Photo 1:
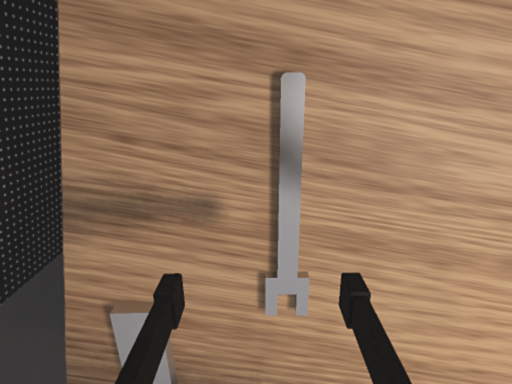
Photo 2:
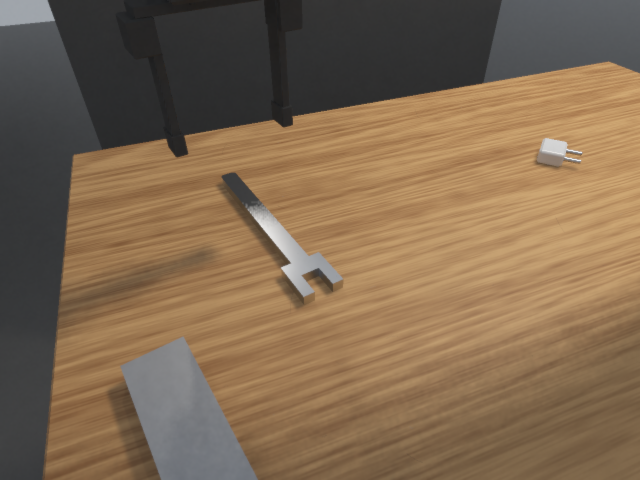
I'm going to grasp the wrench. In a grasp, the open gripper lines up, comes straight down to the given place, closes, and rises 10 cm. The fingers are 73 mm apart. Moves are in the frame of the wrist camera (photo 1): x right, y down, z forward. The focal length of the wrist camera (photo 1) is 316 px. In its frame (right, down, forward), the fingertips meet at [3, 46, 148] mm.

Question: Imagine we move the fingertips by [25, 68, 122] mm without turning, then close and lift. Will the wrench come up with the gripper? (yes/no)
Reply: no
